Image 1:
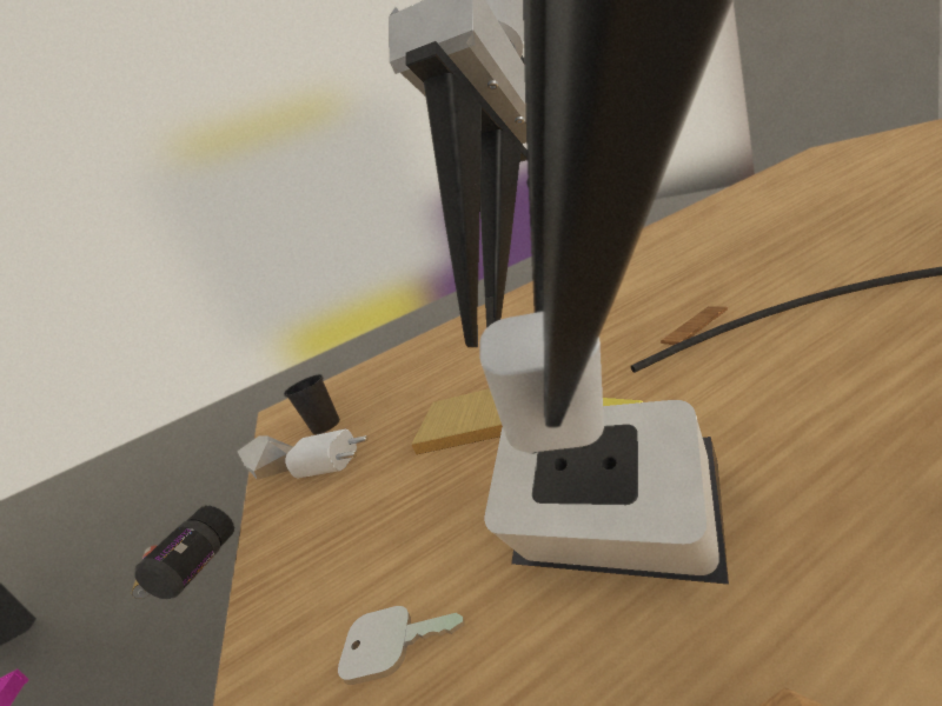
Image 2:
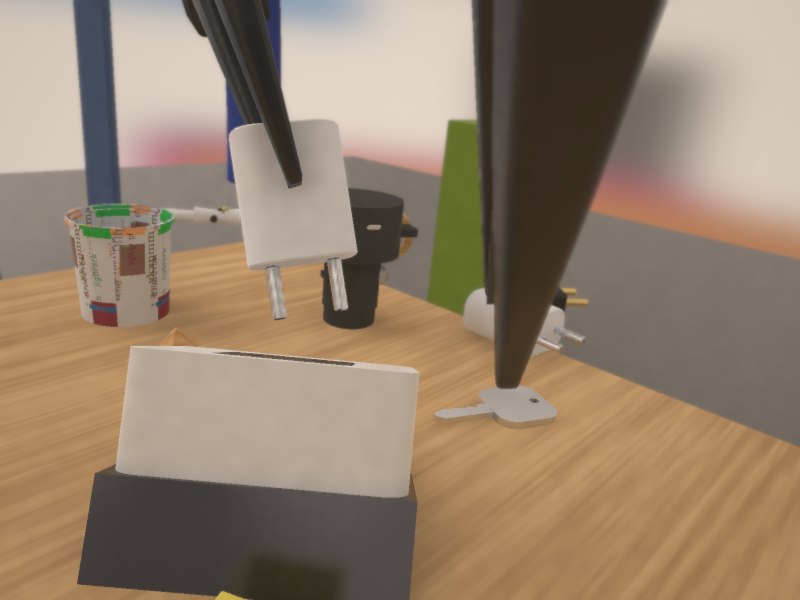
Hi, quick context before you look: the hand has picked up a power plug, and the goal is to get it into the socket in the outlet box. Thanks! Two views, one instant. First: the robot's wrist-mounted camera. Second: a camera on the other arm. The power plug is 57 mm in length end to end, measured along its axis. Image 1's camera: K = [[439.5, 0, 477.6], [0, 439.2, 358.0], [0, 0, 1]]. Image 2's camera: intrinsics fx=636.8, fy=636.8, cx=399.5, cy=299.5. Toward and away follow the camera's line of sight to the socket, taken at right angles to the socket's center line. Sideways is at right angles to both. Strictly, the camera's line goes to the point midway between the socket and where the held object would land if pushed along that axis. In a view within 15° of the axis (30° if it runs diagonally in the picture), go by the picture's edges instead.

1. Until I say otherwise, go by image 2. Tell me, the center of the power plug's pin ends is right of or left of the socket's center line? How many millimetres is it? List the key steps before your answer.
Tip at (311, 314), socket at (288, 358)
Gap along the axis ≈ 13.8 mm
Pushed straight in, it lands at (306, 359)
Its miss has a component of 17.8 px right
Scale that way ≈ 3.31 px/mm
Offset = 17.8 / 3.31 = 5.4 mm
=> right, 5.4 mm
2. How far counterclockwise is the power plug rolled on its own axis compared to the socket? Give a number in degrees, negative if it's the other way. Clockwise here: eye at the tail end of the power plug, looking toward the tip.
+13
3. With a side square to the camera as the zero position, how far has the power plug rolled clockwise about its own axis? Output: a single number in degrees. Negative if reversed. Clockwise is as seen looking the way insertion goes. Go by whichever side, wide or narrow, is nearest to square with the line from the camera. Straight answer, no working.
-7
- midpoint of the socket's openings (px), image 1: (583, 463)
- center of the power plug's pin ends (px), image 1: (557, 446)
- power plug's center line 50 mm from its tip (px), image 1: (540, 355)
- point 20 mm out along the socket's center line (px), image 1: (566, 437)
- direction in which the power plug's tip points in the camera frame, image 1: [0.23, 0.67, 0.70]
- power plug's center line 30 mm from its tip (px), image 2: (296, 218)
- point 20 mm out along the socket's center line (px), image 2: (295, 293)
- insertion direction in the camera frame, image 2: [-0.09, 0.99, -0.07]
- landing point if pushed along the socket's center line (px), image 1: (570, 463)
